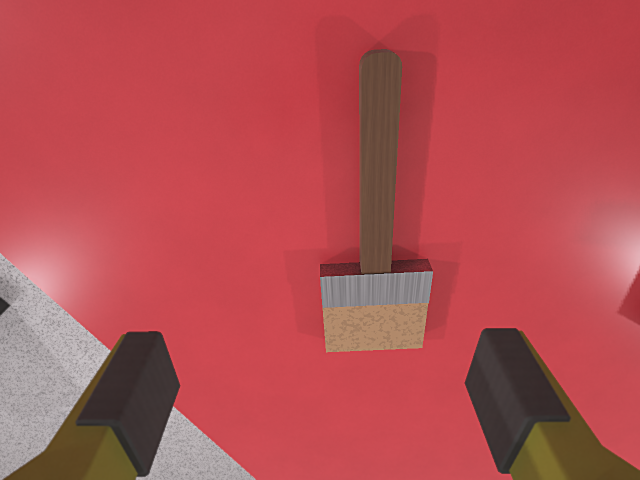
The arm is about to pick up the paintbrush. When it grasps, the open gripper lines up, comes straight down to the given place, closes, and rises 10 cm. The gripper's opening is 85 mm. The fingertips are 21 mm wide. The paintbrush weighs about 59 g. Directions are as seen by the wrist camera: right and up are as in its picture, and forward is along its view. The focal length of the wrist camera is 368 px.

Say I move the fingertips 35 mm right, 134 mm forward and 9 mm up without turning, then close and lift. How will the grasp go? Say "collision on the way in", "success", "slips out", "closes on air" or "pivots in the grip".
success

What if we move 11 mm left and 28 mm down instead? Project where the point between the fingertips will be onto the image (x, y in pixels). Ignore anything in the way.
(283, 456)

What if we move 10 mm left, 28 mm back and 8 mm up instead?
(274, 364)

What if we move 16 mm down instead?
(322, 414)

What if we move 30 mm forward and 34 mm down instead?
(321, 427)

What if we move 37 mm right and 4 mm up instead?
(451, 343)

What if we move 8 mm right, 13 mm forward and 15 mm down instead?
(347, 393)

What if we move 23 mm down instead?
(322, 438)
